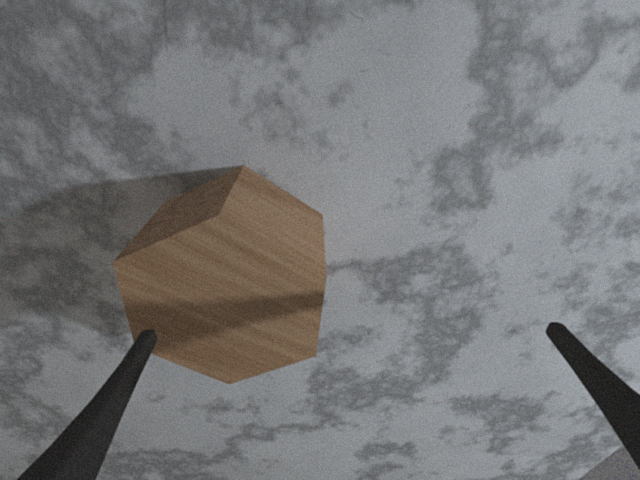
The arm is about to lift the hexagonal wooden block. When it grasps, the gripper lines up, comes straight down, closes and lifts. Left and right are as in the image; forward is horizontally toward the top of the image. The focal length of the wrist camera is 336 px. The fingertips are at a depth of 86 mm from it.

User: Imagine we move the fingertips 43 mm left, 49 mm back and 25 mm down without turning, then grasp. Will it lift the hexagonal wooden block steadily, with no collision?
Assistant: No

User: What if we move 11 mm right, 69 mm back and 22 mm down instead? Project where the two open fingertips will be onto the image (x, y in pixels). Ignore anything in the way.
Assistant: (244, 411) and (483, 406)

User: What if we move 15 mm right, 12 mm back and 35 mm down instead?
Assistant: (243, 284) and (517, 279)

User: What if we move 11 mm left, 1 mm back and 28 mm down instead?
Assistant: (156, 271) and (460, 267)
